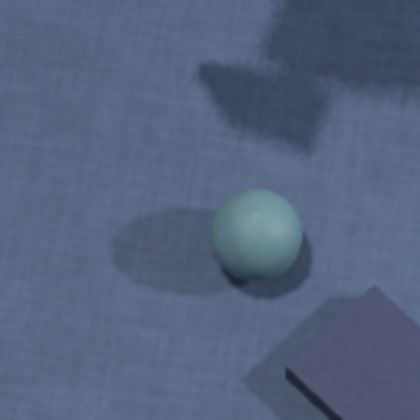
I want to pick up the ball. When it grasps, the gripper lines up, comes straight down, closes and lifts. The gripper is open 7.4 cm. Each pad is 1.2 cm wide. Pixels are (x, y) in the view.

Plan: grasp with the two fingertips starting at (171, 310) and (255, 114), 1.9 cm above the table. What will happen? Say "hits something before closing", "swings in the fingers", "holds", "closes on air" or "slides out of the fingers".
slides out of the fingers
